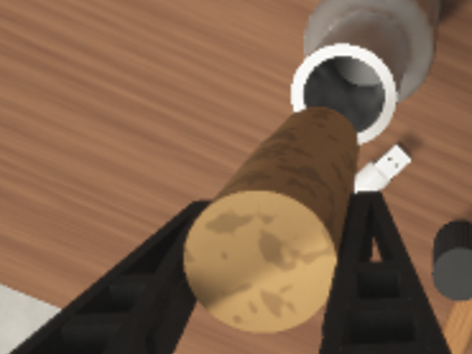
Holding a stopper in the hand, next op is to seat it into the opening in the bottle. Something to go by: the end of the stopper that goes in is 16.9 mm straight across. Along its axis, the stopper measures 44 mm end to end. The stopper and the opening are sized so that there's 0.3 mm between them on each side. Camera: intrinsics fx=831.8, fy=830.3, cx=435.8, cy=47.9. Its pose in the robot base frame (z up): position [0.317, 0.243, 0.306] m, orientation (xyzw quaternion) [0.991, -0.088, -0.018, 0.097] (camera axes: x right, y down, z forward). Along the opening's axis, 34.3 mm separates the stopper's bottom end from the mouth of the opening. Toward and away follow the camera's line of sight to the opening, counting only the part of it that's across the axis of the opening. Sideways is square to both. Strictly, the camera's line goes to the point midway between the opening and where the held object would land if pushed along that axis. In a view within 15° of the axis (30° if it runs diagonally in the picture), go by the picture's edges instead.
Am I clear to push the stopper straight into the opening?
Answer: Yes. It's lined up and straight, so slide it straight in.
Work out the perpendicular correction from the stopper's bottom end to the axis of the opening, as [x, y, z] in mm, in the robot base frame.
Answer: [0.0, -0.1, 0.0]
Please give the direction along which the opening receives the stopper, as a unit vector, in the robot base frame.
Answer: [0.00, 0.00, -1.00]
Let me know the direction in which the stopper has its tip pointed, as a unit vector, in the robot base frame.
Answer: [-0.01, 0.00, -1.00]
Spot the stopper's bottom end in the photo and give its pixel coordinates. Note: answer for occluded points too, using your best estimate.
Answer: [317, 146]
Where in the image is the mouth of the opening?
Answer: [343, 96]
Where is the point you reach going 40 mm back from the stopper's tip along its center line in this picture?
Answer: [267, 247]
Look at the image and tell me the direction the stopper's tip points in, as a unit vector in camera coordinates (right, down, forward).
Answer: [0.01, -0.19, 0.98]
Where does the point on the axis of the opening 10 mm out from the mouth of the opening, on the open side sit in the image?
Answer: [337, 108]
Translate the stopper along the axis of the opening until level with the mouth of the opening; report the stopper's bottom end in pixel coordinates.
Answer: [343, 95]
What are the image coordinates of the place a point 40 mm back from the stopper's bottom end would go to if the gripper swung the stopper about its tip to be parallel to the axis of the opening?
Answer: [266, 248]
